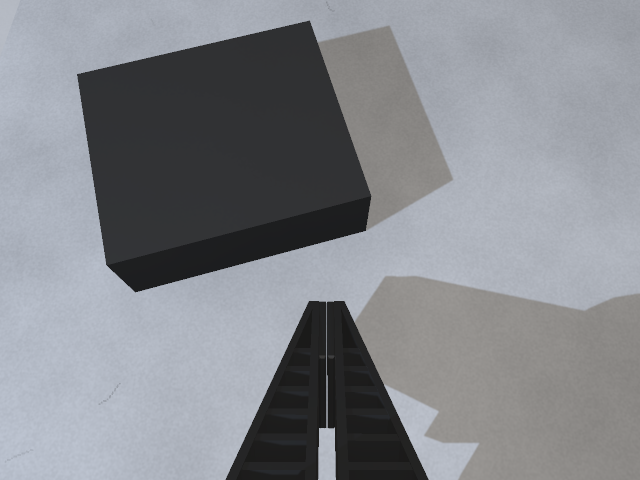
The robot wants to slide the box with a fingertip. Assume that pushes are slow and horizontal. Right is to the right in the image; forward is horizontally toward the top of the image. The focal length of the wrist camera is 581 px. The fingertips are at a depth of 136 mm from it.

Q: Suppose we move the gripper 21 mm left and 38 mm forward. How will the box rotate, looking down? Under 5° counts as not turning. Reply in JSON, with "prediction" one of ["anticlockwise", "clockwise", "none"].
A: {"prediction": "none"}

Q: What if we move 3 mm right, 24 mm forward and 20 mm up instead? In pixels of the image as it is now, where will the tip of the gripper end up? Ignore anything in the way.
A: [342, 207]

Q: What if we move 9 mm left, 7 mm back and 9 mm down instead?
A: [290, 370]

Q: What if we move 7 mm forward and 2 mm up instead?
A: [326, 303]

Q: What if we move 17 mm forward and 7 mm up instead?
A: [326, 254]
